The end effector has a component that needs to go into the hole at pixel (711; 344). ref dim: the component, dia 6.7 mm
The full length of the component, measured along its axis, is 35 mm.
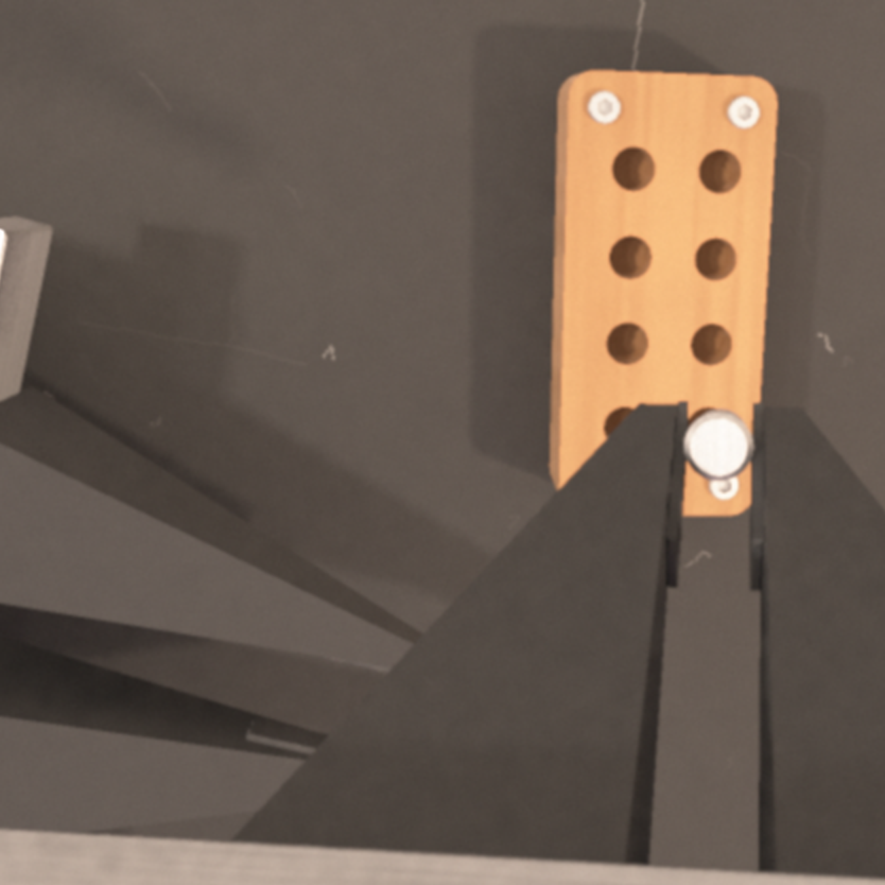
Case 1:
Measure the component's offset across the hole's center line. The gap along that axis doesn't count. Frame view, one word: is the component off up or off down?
down

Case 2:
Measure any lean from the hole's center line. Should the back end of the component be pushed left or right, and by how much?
Right, 12°

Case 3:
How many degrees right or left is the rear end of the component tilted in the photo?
12° left.

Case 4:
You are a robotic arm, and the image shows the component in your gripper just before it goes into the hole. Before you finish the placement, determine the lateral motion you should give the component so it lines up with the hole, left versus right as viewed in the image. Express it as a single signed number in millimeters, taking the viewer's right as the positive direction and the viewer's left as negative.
+10.8 mm

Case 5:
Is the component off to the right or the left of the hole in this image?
The left

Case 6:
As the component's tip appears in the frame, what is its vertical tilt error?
Tip tilted down
